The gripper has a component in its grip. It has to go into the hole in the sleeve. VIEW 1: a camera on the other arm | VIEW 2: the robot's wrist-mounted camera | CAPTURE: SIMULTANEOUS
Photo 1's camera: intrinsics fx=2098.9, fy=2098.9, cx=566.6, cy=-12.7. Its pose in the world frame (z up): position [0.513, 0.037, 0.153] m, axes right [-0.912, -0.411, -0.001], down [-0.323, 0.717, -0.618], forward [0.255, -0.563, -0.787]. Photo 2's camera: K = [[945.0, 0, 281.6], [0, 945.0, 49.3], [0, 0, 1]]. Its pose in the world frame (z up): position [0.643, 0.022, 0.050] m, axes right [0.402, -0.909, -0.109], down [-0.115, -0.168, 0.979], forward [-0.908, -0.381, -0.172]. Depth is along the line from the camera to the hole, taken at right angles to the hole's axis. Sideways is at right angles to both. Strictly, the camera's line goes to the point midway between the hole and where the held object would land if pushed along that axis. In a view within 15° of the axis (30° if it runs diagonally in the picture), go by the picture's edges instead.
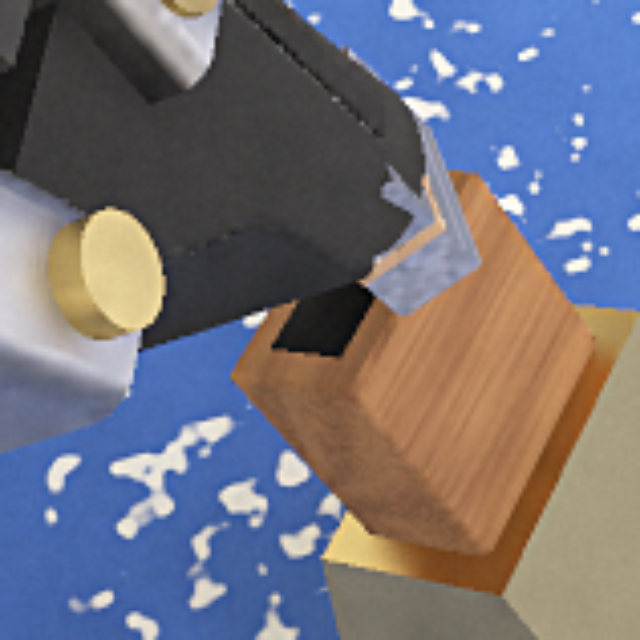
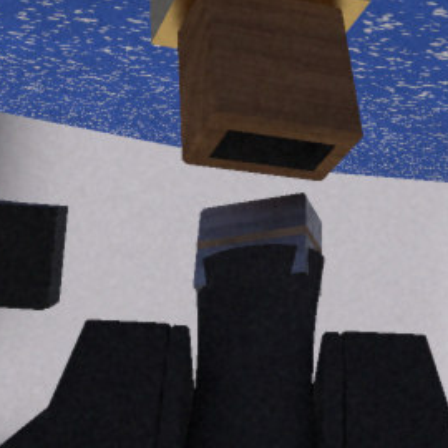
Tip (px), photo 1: [421, 223]
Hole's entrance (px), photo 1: [353, 271]
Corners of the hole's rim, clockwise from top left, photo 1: [364, 190], [435, 195], [340, 358], [269, 349]
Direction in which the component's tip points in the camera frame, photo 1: [0.51, 0.58, 0.63]
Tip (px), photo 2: [261, 212]
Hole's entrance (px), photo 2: [272, 151]
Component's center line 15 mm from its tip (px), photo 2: [254, 346]
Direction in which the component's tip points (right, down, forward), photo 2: [0.03, -0.76, 0.65]
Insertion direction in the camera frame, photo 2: [-0.10, -0.81, 0.58]
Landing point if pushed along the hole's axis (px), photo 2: [258, 183]
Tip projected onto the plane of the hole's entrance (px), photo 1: [450, 261]

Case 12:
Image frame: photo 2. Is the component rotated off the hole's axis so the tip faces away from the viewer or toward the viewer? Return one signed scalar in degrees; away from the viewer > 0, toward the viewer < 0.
5.1

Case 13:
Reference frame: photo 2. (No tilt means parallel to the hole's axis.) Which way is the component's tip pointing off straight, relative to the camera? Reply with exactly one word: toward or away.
away

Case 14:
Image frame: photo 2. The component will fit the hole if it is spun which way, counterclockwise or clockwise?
clockwise

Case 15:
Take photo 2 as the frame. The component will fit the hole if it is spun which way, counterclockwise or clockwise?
clockwise

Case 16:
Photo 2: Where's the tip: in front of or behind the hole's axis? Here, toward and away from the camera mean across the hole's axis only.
Behind

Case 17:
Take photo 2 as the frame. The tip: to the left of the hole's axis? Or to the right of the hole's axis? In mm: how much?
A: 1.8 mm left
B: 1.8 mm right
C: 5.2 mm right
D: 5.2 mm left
A

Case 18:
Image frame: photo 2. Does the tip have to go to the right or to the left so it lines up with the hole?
Right

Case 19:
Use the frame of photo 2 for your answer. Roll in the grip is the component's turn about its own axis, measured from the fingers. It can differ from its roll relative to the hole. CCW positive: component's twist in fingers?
+21.4°

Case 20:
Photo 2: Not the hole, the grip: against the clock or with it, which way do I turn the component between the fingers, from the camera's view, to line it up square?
with

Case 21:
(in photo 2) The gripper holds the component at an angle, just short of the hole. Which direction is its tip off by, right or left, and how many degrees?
Right, 6.9 degrees
